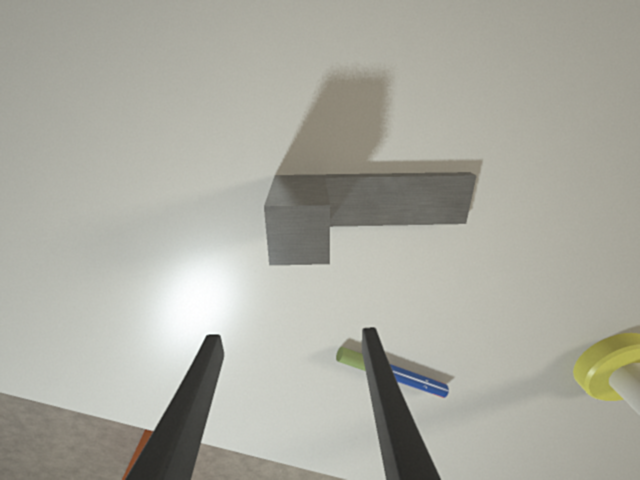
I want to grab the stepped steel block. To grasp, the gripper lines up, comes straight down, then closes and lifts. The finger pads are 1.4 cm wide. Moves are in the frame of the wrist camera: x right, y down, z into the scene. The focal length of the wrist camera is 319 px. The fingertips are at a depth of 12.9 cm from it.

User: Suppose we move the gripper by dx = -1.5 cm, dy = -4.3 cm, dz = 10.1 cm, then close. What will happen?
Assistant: A finger hits the stepped steel block on the way in.
